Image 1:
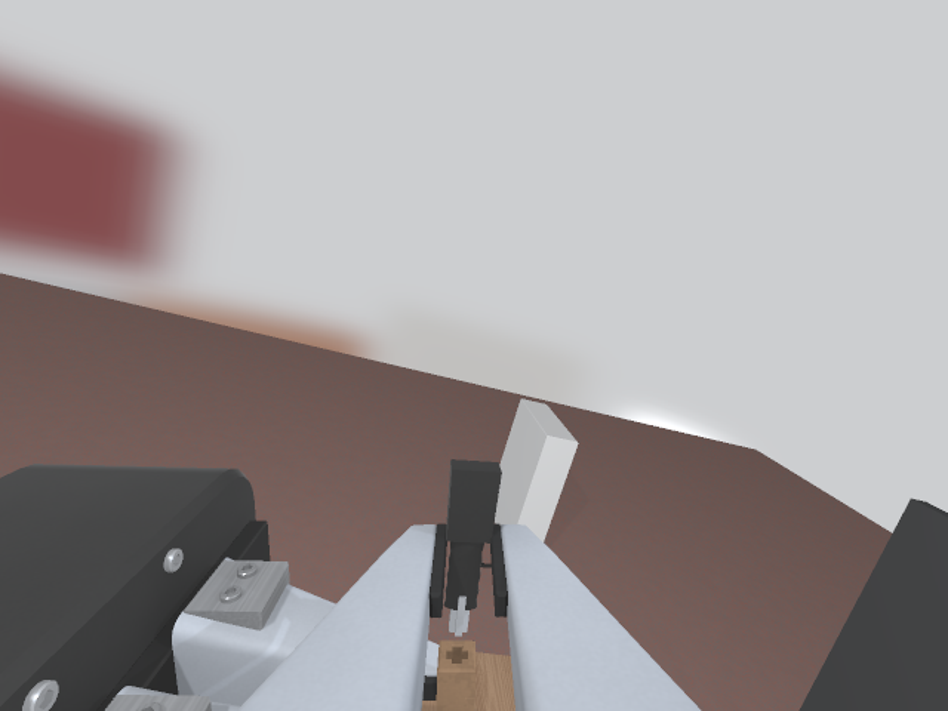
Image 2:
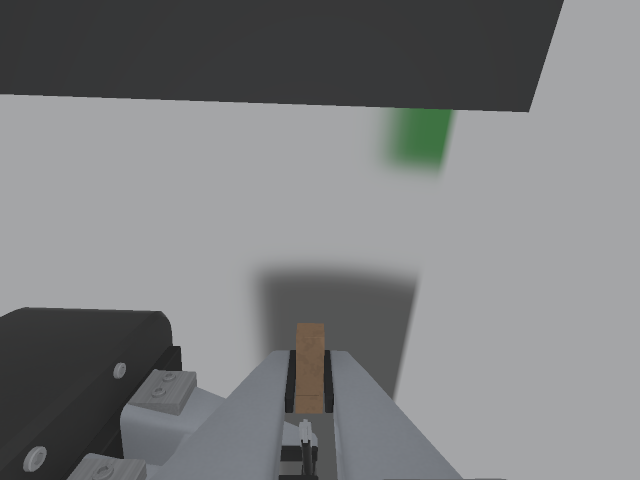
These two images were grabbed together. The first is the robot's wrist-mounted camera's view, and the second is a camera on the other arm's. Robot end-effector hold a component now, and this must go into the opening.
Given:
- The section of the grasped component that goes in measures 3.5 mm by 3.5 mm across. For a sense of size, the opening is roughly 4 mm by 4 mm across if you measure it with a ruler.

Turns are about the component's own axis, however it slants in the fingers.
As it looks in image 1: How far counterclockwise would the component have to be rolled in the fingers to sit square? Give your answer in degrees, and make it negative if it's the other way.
-5

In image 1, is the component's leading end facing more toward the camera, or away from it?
Away

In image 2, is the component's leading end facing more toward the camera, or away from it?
Toward

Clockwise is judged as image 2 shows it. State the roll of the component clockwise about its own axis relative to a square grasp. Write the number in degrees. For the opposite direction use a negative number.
5
